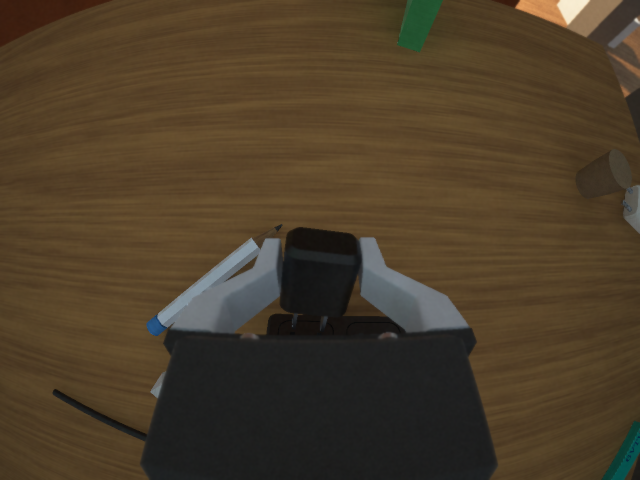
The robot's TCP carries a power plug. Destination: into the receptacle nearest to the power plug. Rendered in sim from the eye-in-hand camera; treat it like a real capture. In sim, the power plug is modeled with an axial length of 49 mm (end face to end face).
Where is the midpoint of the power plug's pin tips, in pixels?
[307, 325]

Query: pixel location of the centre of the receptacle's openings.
[305, 338]

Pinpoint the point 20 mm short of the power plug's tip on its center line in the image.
[313, 296]

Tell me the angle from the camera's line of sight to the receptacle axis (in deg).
35

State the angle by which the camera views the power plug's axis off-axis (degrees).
38

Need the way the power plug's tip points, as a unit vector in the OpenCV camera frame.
[-0.15, 0.79, 0.60]

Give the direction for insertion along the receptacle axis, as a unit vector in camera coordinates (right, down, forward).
[-0.04, 0.80, 0.60]

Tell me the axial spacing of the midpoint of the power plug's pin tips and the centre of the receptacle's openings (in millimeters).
9

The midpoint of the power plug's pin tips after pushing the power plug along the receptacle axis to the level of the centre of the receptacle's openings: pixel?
[307, 337]

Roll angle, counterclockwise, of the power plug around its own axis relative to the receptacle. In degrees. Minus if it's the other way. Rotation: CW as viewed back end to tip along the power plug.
0

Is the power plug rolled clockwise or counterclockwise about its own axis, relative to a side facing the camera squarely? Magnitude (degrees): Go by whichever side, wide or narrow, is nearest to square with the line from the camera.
7° counterclockwise

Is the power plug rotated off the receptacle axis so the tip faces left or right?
left

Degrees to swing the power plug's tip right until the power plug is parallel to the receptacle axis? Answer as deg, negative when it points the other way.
6

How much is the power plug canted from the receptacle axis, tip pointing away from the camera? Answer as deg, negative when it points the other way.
0
